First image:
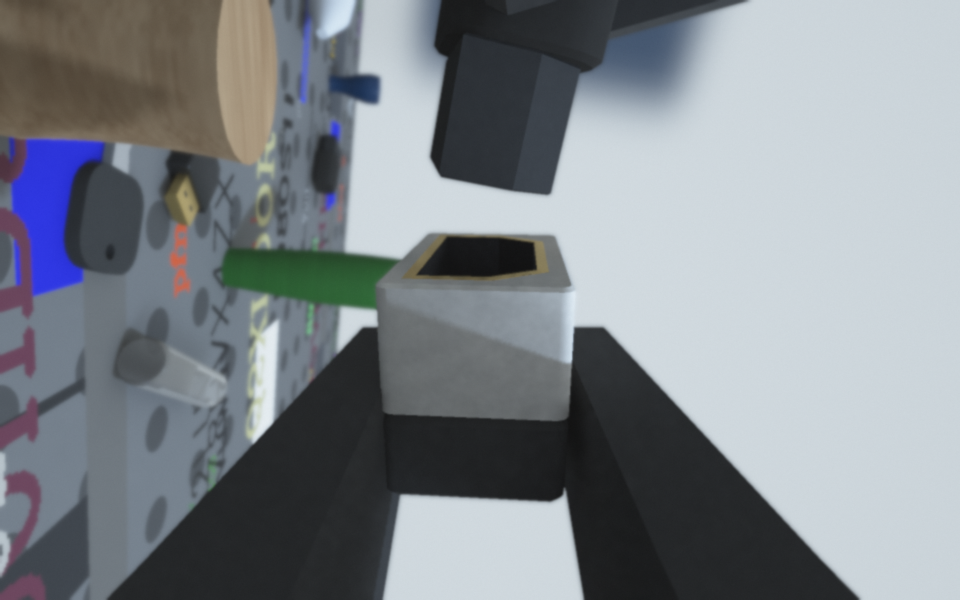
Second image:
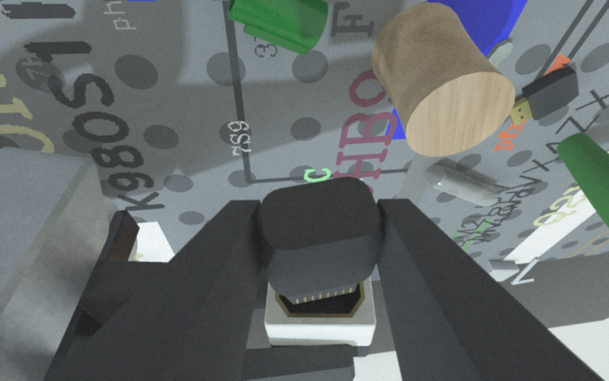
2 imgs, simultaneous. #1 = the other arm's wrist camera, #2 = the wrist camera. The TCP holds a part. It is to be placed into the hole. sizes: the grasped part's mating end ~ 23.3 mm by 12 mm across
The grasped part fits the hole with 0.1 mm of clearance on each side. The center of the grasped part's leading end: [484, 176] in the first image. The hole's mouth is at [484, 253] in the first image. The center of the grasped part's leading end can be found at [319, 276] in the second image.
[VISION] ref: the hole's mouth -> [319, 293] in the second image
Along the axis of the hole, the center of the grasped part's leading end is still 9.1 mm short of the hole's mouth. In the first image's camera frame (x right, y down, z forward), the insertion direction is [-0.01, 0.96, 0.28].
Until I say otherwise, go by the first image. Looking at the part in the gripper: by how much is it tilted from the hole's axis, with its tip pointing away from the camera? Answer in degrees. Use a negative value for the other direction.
+1
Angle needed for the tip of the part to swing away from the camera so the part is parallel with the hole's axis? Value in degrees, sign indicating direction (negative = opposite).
-1
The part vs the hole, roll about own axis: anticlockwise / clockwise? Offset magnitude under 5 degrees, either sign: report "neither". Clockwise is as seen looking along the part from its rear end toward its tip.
Anticlockwise
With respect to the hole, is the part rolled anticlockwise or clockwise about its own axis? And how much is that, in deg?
Anticlockwise, 12 degrees
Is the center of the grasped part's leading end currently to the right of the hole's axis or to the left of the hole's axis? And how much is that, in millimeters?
0 mm
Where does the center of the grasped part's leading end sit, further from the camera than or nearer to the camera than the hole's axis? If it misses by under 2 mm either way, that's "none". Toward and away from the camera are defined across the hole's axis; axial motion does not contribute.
none
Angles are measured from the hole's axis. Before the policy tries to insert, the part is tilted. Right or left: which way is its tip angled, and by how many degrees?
Left, 11 degrees
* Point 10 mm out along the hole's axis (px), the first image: [485, 168]
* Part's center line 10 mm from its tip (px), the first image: [502, 85]
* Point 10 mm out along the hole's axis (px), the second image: [319, 274]
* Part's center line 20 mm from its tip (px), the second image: [319, 245]
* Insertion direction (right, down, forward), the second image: [0.03, 0.70, 0.71]
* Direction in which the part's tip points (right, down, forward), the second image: [0.03, 0.55, 0.83]
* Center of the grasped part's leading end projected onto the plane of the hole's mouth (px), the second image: [319, 292]
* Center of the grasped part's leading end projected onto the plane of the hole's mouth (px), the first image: [483, 253]
